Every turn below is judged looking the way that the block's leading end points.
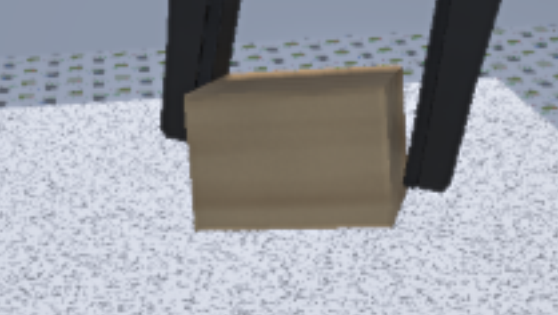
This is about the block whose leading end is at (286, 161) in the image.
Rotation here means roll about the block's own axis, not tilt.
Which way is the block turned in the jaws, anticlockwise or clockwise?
clockwise
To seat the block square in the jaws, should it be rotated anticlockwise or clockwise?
anticlockwise
